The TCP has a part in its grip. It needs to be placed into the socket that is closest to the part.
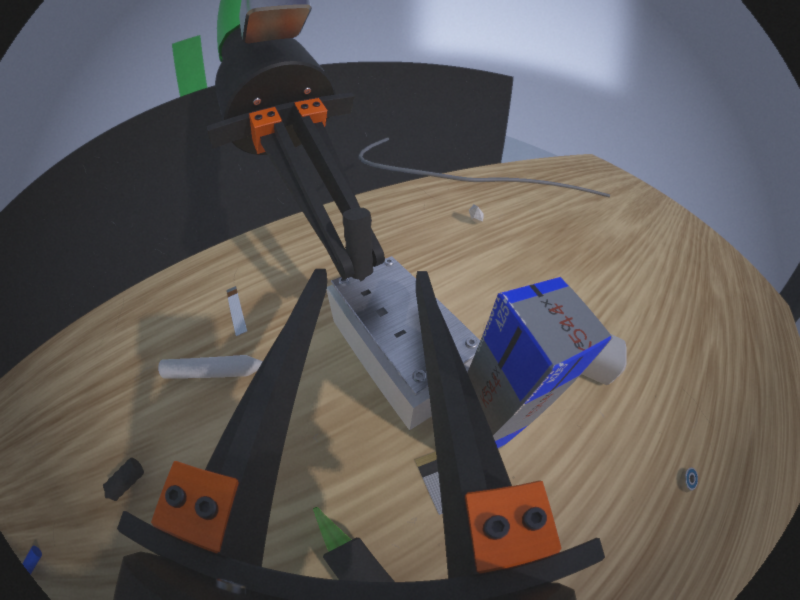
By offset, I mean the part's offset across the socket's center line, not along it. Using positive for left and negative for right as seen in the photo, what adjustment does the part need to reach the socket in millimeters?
-1.7 mm

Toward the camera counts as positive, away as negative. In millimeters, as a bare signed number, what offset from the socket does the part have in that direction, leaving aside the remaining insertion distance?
-1.4
